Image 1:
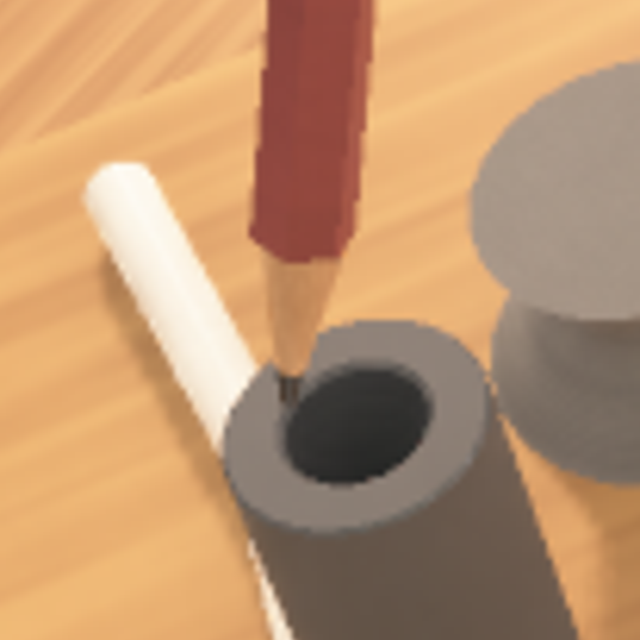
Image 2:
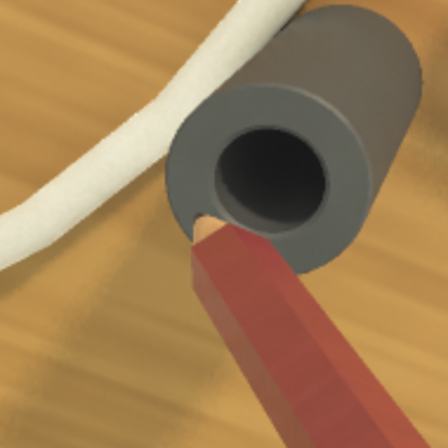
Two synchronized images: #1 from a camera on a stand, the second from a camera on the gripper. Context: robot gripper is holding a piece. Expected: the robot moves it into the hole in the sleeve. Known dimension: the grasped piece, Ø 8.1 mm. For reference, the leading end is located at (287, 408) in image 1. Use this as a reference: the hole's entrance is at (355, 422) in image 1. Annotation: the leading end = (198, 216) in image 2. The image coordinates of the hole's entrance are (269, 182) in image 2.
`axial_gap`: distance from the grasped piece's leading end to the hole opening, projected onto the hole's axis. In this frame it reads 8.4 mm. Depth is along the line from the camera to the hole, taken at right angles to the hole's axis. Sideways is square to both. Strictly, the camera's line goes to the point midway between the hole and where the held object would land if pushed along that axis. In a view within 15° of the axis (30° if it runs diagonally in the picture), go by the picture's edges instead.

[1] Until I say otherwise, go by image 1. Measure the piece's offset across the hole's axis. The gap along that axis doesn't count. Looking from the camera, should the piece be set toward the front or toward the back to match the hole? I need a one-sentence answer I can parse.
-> It should be set toward the back.

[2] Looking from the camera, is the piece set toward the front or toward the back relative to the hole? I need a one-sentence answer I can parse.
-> It is set toward the front.

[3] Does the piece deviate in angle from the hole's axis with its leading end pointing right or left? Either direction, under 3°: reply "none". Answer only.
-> Left

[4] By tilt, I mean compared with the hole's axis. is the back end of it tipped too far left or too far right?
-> right

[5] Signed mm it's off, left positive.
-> 4.4 mm

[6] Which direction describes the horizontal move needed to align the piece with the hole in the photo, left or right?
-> Right

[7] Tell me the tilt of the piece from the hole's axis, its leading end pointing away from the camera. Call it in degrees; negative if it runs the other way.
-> -9

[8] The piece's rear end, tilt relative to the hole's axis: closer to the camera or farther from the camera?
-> Farther
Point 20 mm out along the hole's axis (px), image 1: (291, 257)
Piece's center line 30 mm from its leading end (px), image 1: (315, 80)
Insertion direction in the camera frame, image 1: [0.11, 0.70, 0.70]
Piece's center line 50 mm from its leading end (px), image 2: (321, 397)
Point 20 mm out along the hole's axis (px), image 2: (229, 235)
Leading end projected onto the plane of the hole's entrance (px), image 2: (216, 195)
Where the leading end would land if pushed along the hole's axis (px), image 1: (314, 476)

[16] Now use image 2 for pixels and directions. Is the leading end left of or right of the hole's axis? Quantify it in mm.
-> Left, 5.6 mm
